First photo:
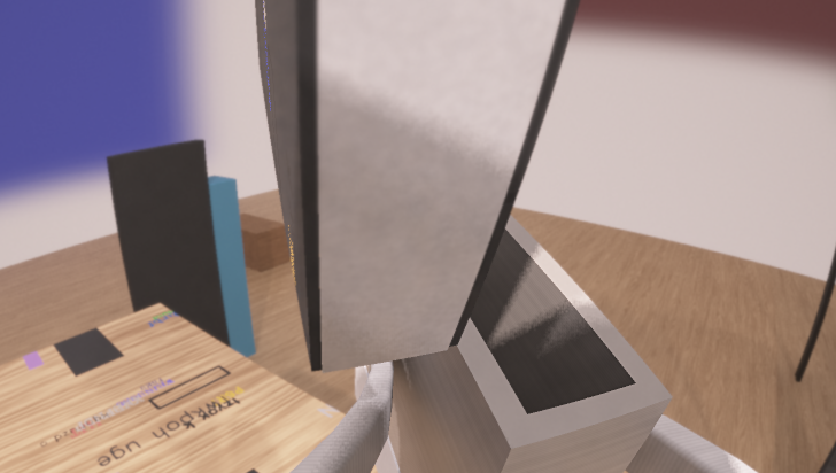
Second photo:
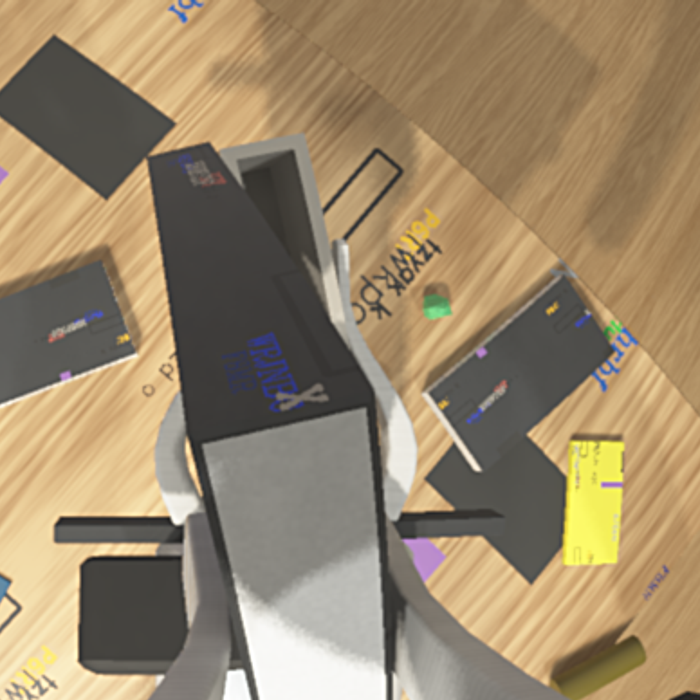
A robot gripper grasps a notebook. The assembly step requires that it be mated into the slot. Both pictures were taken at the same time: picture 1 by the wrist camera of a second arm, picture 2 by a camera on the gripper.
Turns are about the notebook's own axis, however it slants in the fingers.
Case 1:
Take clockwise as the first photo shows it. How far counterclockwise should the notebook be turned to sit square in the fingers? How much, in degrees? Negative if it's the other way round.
-14.8
